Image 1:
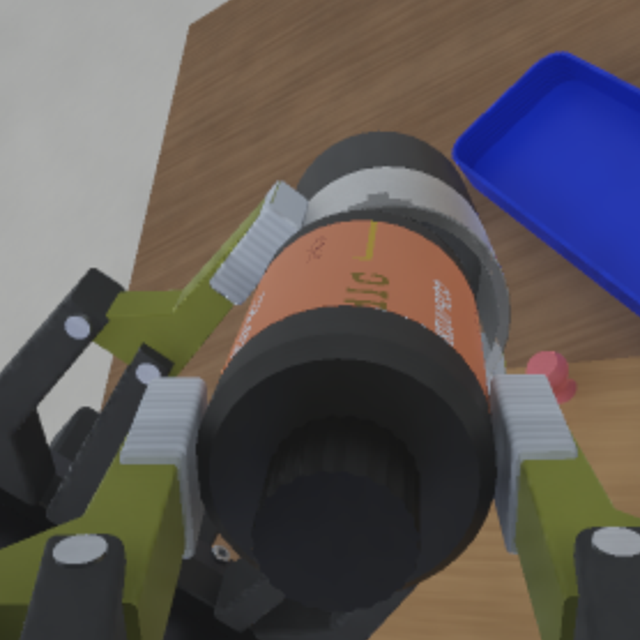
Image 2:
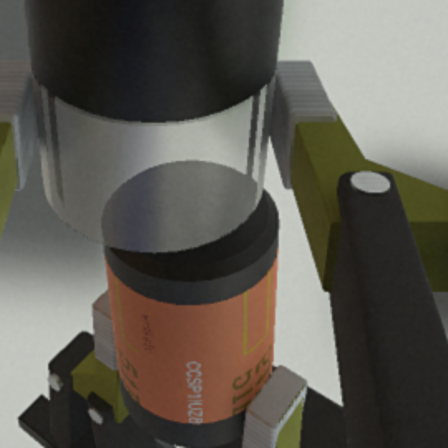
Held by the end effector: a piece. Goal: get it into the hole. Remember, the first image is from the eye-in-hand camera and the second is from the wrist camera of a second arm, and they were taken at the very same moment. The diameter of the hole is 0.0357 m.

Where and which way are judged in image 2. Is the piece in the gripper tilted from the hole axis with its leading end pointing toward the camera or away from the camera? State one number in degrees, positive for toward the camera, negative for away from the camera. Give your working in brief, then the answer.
Leading end at (189, 207)
50 mm back along its center line: (195, 377)
If it were straight, that would be at (183, 369)
The difference has a component of 8.5 px toward the camera
At about 3.86 px/mm, that's 8.5 / 3.86 = 2.2 mm
Its tail end leans asin(2.2 / 50) = 3° that way, so its leading end points away from the camera
Answer: -3
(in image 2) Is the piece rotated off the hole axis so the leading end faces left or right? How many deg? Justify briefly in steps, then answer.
Leading end at (189, 207)
50 mm back along its center line: (195, 377)
If it were straight, that would be at (183, 369)
The difference has a component of 11.9 px right
At about 4.38 px/mm, that's 11.9 / 4.38 = 2.7 mm
Its tail end leans asin(2.7 / 50) = 3° that way, so its leading end points left
Answer: left, 3 degrees
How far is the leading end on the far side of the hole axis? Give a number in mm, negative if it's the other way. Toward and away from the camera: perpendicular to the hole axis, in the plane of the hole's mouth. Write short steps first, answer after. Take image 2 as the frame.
Image 2: leading end at (189, 207), hole at (153, 172)
Image 1: leading end at (366, 314), hole at (392, 322)
Let g be the gap along the axis, d the offset away from image 2's camera, and s the offset to the right in image 2
s ≈ 6.8 mm
In image 2 it looks 6.7 mm out along the axis: 0.76 g - 0.65 d + 0.02 s = 6.7
In image 1 it looks -3.9 mm across the axis (right is positive): 0.69 d - 0.73 s = -3.9
Solving: g = 10.0 mm, d = 1.5 mm
Answer: 1.5
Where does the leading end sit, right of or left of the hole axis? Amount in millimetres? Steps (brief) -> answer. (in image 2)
Leading end at (189, 207), hole at (153, 172)
Gap along the axis ≈ 9.9 mm
Pushed straight in, it lands at (190, 168)
Its miss has a component of 36.9 px right
Scale that way ≈ 5.44 px/mm
Offset = 36.9 / 5.44 = 6.8 mm
Answer: right, 6.8 mm
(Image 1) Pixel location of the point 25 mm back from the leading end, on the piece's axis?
(357, 381)
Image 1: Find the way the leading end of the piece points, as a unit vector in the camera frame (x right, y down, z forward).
[0.05, -0.46, 0.89]
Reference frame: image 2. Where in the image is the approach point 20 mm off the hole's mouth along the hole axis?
(153, 250)
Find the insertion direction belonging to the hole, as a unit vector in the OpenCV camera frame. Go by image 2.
[0.00, -0.83, -0.55]
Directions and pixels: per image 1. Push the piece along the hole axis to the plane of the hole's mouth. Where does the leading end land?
(365, 292)
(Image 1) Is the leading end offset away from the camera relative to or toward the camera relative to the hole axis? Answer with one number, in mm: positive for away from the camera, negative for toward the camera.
-5.6
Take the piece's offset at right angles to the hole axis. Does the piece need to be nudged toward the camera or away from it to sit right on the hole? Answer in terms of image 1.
Away from it
